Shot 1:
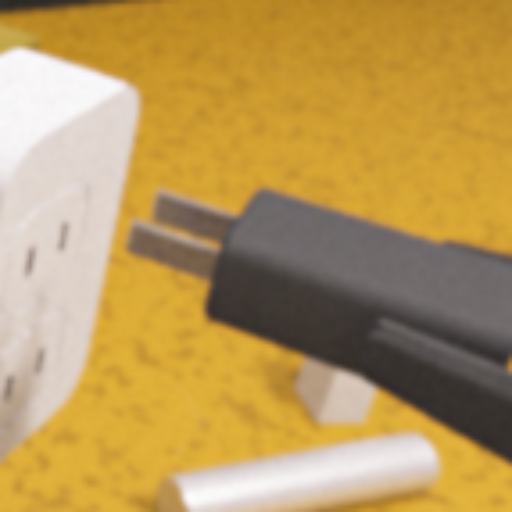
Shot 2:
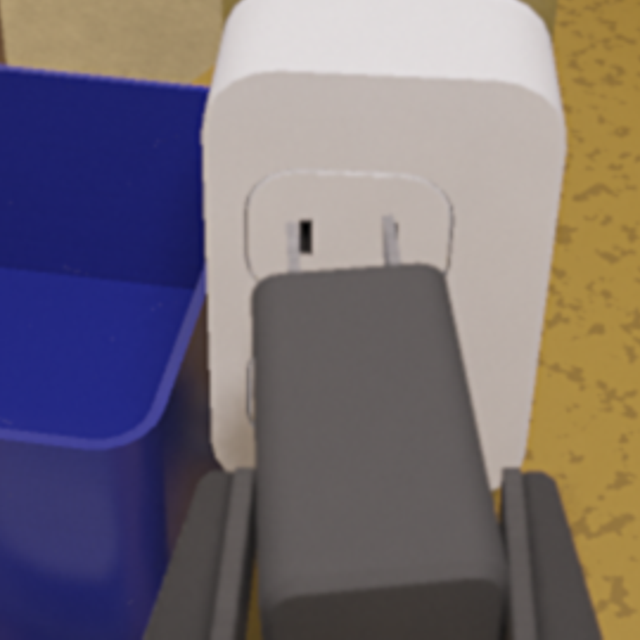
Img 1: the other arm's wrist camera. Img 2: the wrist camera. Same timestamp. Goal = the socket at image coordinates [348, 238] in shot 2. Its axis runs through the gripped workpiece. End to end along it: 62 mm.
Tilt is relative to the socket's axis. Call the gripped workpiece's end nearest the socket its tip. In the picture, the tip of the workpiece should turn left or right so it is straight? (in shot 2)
right
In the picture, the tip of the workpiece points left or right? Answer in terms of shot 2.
left
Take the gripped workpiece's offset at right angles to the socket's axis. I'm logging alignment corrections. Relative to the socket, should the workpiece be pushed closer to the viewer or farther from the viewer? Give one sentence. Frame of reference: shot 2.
It should be pushed farther from the viewer.
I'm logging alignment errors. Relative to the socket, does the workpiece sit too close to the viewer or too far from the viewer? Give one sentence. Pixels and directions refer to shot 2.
It sits too close to the viewer.
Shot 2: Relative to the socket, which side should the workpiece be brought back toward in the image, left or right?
Right
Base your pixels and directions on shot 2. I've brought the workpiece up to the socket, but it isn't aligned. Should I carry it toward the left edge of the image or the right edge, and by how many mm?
The right edge, 1.2 mm
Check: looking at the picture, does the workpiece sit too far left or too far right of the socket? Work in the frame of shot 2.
Too far left
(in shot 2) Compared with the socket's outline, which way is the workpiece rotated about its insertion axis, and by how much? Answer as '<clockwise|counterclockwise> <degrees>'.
counterclockwise 3
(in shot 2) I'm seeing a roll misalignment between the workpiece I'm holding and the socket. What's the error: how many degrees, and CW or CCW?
3° CCW
